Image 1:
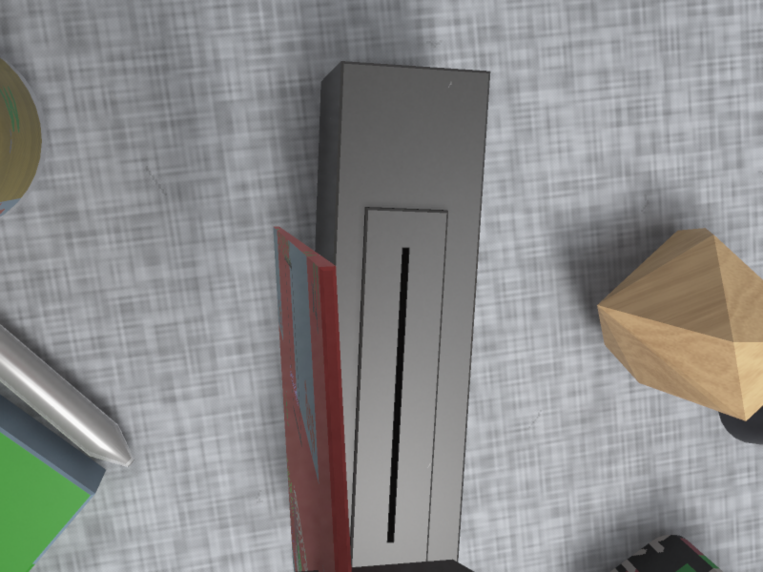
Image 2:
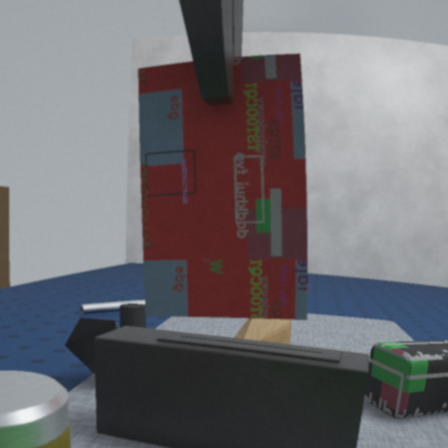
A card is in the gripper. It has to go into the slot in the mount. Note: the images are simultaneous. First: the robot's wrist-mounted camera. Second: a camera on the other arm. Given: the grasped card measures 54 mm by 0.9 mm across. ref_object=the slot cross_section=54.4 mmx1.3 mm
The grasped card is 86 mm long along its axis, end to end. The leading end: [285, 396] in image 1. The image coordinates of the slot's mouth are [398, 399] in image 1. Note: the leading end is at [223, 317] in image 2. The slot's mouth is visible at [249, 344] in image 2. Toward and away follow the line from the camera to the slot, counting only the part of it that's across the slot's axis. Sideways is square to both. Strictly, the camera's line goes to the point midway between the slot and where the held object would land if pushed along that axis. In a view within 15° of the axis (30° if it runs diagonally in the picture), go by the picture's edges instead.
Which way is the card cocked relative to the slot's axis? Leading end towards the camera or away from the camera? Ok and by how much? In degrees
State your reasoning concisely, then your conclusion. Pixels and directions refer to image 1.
Leading end at [285, 396]
50 mm back along its center line: [307, 512]
If it were straight, that would be at [307, 542]
The difference has a component of 26.5 px towards the camera
At about 9.41 px/mm, that's 26.5 / 9.41 = 2.8 mm
Its tail end leans asin(2.8 / 50) = 3° that way, so its leading end points away from the camera
So: 3 degrees away

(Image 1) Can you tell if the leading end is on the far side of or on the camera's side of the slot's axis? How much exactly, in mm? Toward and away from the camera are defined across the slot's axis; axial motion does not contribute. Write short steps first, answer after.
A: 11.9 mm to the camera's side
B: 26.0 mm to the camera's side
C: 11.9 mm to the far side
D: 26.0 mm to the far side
Image 1: leading end at [285, 396], slot at [398, 399]
Image 2: leading end at [223, 317], slot at [249, 344]
Let g be the gap along the axis, d the offset away from image 1's camera, and s the offset to the right in image 1
s ≈ -17.3 mm
In image 1 it looks -9.5 mm out along the axis: 0.34 g + 0.93 d + 0.16 s = -9.5
In image 2 it looks 8.0 mm out along the axis: 0.97 g + 0.04 d + 0.22 s = 8.0
Solving: g = 12.7 mm, d = -11.9 mm
So: A

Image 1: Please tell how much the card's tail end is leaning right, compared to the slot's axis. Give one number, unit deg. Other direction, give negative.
1

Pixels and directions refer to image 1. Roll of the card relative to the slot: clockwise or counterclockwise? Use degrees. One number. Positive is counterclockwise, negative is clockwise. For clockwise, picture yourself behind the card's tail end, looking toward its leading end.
5
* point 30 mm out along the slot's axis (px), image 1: [435, 460]
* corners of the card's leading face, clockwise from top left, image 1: [273, 235], [279, 235], [297, 551], [292, 552]
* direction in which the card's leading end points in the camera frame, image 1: [-0.16, -0.10, 0.98]
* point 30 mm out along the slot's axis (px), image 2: [253, 262]
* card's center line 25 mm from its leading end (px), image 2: [222, 240]
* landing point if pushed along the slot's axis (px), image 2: [221, 355]
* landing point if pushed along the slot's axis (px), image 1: [282, 375]

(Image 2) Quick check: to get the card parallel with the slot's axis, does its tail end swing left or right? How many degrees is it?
3 degrees right

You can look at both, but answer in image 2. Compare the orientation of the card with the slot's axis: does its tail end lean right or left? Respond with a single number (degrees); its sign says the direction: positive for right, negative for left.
-3
